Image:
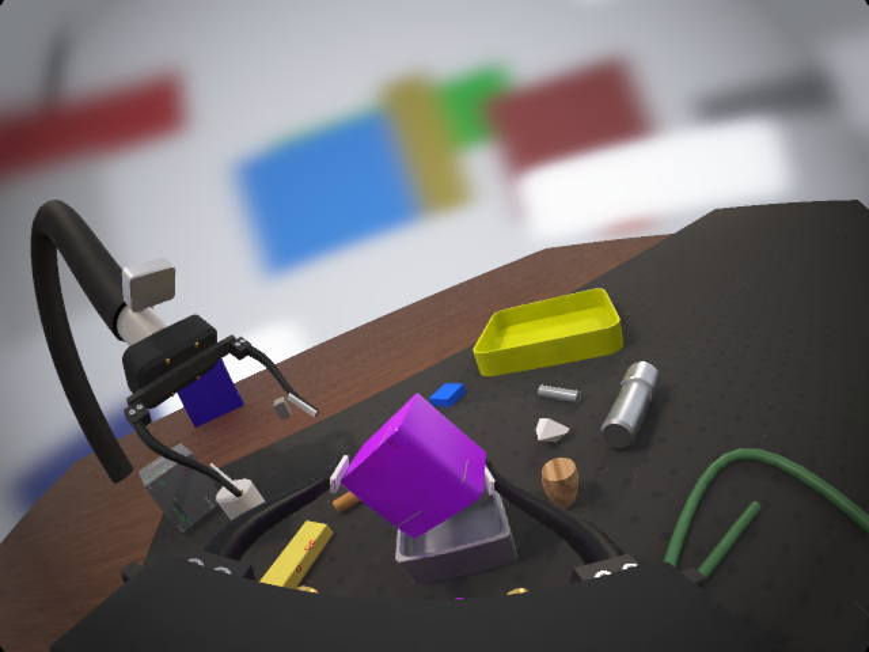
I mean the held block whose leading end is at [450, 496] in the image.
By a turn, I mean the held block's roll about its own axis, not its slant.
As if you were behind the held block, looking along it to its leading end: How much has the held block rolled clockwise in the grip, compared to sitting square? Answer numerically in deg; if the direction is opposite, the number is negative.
+20

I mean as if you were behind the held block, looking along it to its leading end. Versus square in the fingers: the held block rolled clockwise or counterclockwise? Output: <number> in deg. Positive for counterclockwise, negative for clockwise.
-20

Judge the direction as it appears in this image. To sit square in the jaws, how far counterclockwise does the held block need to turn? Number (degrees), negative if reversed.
+20

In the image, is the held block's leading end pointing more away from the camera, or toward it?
Away
